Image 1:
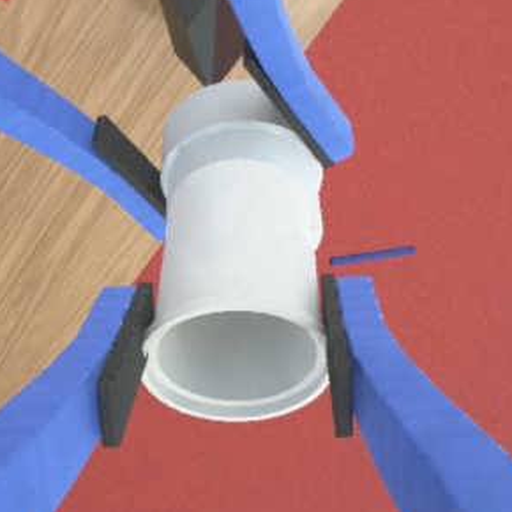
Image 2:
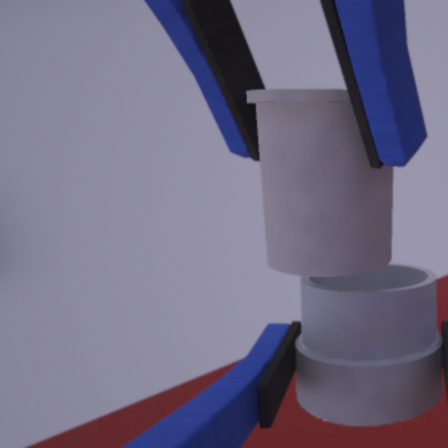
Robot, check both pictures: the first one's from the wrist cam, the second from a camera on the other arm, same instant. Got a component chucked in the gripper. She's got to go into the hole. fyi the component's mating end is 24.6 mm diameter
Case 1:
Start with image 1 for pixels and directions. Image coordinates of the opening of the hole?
[244, 234]
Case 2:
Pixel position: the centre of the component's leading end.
[240, 211]
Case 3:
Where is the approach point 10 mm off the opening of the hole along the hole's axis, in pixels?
[246, 276]
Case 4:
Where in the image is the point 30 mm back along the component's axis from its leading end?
[237, 354]
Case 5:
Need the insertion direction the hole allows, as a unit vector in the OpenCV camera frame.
[-0.08, -0.69, 0.72]
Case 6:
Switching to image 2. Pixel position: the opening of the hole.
[369, 275]
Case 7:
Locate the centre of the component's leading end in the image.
[330, 258]
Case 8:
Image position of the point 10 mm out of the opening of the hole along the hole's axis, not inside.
[368, 231]
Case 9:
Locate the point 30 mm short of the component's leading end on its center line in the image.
[326, 106]
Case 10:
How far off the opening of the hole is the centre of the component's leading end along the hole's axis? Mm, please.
6 mm
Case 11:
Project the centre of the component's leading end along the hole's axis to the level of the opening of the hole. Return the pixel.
[331, 288]
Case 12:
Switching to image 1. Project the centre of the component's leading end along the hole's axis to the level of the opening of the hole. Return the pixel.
[239, 185]
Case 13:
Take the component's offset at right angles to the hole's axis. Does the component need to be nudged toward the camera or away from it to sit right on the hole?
Away from it
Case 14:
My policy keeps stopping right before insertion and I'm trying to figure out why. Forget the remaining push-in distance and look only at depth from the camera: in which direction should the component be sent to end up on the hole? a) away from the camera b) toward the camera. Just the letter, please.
a
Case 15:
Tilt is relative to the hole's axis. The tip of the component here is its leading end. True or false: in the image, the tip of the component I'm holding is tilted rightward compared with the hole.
True
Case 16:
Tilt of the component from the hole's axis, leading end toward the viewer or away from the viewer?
away
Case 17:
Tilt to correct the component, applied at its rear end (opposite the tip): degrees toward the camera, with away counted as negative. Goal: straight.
-4°
